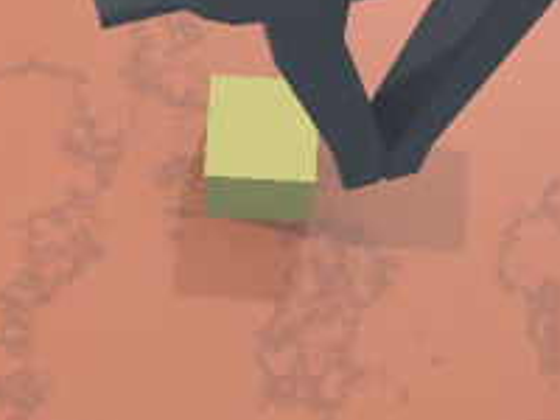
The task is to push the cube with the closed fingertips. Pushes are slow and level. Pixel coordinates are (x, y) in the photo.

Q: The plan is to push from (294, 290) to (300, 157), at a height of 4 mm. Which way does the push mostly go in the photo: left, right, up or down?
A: up

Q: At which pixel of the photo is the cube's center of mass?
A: (261, 149)

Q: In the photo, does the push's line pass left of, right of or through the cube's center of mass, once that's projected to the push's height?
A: Right of it

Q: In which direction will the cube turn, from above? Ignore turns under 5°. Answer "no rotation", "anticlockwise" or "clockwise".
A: anticlockwise
